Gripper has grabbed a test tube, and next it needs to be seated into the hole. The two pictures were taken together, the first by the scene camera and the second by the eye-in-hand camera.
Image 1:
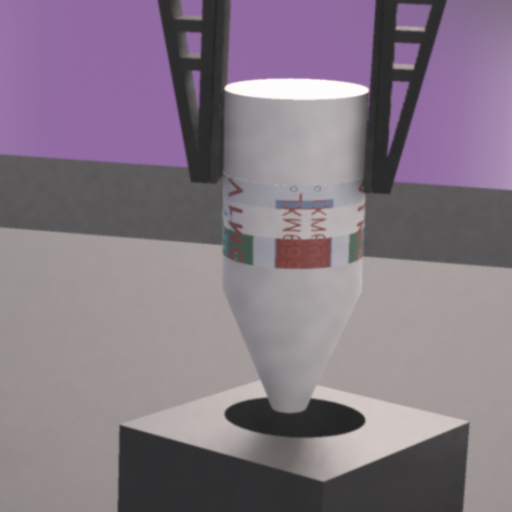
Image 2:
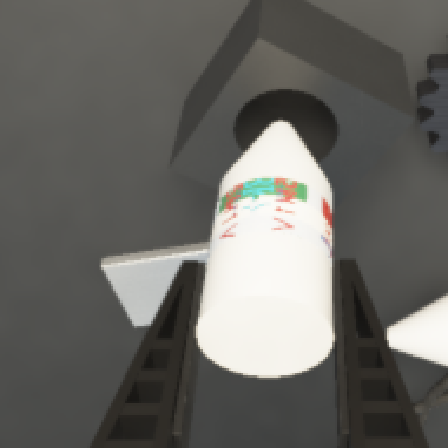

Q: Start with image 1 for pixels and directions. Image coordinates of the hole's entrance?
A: (294, 416)
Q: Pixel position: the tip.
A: (288, 407)
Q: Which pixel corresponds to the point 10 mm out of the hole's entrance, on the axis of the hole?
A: (297, 363)
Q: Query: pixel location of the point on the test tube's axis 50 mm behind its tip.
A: (295, 135)
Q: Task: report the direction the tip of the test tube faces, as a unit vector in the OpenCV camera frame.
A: [-0.01, 0.96, 0.29]
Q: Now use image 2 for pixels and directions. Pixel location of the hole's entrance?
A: (286, 131)
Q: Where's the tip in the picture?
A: (280, 131)
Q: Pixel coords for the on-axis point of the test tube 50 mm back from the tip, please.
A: (267, 301)
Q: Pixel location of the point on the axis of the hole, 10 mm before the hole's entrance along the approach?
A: (285, 157)
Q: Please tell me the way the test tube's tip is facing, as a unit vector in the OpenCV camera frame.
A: [0.01, -0.59, 0.81]
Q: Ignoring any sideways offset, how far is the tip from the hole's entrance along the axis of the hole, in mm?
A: 1 mm
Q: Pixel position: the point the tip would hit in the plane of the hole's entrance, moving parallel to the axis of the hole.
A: (281, 127)
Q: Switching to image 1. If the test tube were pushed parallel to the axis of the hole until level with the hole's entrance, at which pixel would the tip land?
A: (288, 414)
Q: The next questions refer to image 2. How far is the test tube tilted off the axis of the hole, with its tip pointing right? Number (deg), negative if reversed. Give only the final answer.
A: 1
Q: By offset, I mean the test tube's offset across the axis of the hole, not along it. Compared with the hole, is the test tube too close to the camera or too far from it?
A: Too close
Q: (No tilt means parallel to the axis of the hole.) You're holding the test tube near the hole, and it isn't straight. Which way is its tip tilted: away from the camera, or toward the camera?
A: toward
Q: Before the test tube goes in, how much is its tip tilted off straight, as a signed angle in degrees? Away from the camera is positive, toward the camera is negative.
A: -2°
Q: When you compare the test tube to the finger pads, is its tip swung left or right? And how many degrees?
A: right, 2 degrees
